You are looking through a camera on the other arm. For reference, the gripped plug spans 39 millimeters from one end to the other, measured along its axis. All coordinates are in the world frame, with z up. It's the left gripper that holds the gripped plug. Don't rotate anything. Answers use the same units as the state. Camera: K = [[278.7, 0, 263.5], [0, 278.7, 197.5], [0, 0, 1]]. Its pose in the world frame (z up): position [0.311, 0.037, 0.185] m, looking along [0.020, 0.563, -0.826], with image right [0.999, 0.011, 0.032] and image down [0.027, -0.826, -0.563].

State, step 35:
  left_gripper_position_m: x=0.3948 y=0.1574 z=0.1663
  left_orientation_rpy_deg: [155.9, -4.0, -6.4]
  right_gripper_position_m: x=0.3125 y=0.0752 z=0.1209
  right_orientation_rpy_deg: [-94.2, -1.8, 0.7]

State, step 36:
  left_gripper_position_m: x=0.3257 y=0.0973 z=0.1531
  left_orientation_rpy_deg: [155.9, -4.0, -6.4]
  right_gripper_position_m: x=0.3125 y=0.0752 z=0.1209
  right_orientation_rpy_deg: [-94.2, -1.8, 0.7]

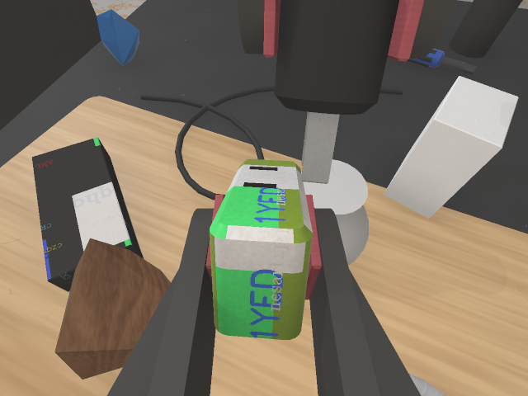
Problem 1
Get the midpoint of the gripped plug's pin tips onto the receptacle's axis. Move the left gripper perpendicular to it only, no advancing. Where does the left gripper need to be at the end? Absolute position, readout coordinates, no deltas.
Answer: x=0.3125 y=0.0953 z=0.1544
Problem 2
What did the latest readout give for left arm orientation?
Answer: [155.9, -4.0, -6.4]
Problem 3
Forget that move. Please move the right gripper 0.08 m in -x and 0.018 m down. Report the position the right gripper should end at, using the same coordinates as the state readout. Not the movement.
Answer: x=0.2325 y=0.0752 z=0.1029
